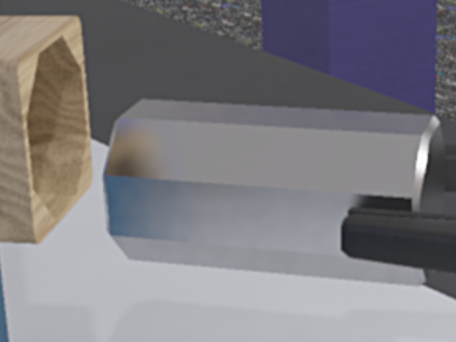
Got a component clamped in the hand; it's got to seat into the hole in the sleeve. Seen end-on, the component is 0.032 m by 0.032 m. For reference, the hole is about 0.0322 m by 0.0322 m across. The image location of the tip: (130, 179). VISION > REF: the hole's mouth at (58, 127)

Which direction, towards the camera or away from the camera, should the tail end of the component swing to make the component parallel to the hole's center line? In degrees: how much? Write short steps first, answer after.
If it were straight, the component would be seen about 73° from end-on
It's seen about 69° from end-on
Its tail end leans 73 - 69 = 4° towards the camera, so its tip points away from the camera
=> 4° away

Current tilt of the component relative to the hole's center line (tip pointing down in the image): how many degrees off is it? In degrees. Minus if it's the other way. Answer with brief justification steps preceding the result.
Tip at (130, 179)
50 mm back along its center line: (358, 196)
If it were straight, that would be at (361, 187)
The difference has a component of 8.7 px down in the image
At about 4.86 px/mm, that's 8.7 / 4.86 = 1.8 mm
Its tail end leans asin(1.8 / 50) = 2° that way, so its tip points up in the image
=> -2

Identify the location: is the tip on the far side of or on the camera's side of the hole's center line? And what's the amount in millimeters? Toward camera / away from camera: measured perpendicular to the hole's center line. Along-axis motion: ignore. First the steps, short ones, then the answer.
Tip at (130, 179), hole at (58, 127)
Gap along the axis ≈ 3.2 mm
Pushed straight in, it lands at (116, 178)
Its miss has a component of 58.5 px away from the camera
Scale that way ≈ 1.55 px/mm
Offset = 58.5 / 1.55 = 37.7 mm
=> 37.7 mm to the far side

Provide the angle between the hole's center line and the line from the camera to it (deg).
71

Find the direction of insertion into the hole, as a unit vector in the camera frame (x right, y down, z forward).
[-0.97, -0.05, 0.22]

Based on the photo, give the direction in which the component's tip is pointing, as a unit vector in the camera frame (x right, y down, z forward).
[-0.95, -0.09, 0.30]

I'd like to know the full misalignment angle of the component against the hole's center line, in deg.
5
